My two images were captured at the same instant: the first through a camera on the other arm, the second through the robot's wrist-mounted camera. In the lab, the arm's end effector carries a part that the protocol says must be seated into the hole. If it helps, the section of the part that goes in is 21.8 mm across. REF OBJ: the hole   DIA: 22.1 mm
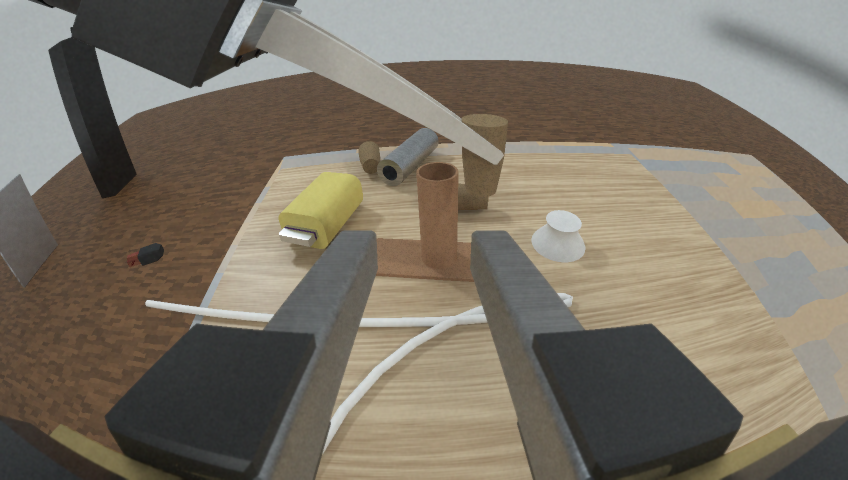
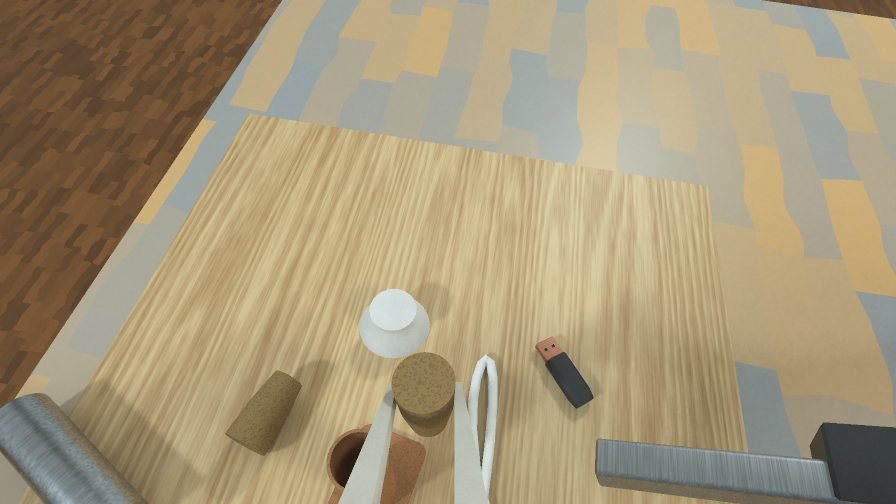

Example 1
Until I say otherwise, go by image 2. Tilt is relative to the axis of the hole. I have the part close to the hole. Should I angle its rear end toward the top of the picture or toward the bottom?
Bottom
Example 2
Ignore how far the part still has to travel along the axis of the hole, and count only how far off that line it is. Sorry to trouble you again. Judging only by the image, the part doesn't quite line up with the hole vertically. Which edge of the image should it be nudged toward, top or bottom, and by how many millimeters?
Bottom, 17.4 mm
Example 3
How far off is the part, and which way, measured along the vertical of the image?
17.4 mm toward the top
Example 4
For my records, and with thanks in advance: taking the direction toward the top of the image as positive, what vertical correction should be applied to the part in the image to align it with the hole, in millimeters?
-17.4 mm
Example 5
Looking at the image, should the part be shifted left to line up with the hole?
Yes
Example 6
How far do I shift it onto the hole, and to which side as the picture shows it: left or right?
27.8 mm to the left
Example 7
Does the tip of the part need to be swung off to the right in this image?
No.
